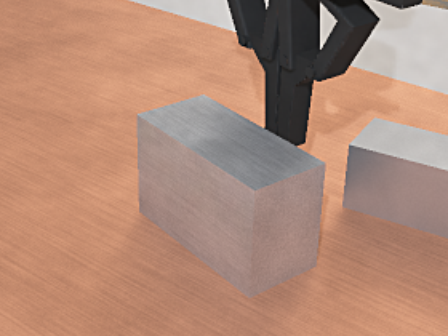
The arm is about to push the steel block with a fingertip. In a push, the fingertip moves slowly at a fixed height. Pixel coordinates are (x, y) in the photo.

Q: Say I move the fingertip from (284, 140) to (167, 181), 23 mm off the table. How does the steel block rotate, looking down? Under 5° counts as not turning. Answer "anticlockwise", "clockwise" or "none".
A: anticlockwise

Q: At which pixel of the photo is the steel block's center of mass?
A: (224, 189)
